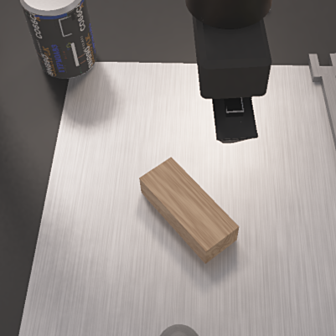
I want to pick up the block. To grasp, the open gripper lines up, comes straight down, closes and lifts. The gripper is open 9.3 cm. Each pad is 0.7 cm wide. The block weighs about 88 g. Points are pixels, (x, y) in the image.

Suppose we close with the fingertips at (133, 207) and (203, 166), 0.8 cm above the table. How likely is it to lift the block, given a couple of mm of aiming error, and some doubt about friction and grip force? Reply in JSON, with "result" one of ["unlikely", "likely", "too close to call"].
{"result": "likely"}
